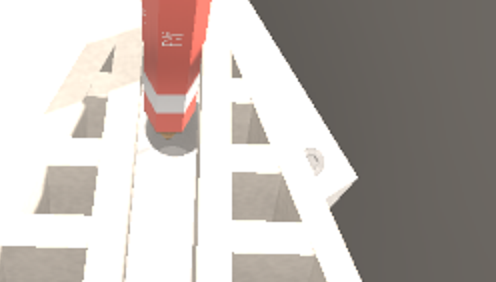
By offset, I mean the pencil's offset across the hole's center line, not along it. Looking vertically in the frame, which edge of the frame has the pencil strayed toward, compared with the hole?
The bottom edge

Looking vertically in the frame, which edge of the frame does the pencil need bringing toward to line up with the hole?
The top edge

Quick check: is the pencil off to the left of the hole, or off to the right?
It's off to the left.
